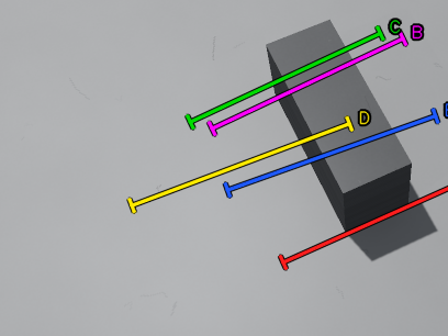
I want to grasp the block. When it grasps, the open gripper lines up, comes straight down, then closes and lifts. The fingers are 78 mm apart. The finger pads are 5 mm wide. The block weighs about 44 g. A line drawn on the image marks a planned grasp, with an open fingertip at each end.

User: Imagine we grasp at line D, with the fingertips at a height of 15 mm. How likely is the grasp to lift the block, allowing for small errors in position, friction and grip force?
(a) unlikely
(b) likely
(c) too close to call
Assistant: a
